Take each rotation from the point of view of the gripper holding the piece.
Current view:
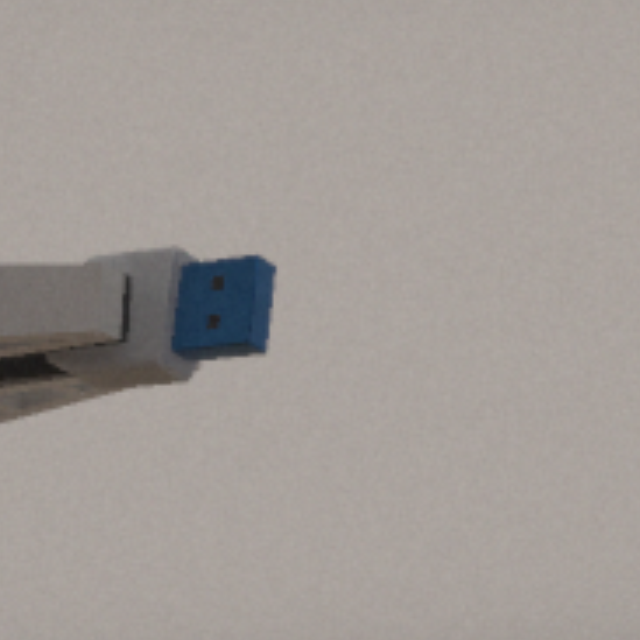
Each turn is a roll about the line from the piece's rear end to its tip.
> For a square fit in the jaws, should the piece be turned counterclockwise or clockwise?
clockwise
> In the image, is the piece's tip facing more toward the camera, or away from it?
toward
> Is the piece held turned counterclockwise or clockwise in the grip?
counterclockwise
